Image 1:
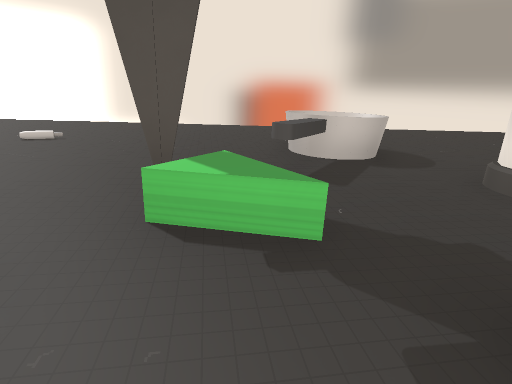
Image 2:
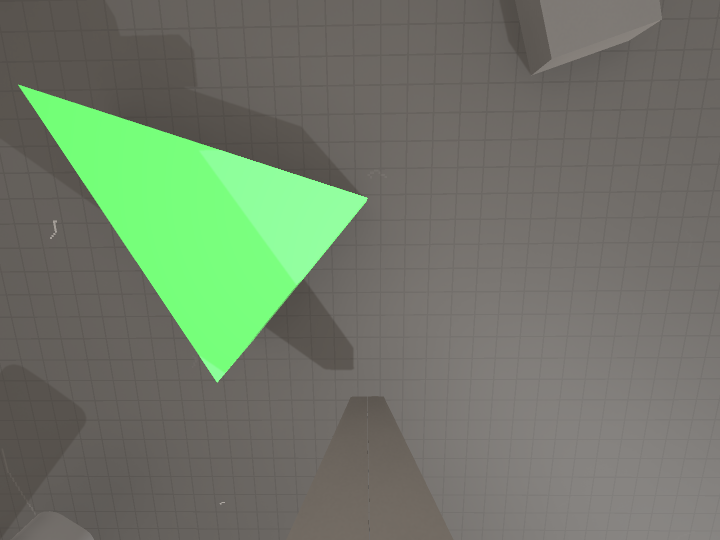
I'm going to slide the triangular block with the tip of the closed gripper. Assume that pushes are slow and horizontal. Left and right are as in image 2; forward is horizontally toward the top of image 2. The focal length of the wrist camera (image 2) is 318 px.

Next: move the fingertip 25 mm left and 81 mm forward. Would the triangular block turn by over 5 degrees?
Yes
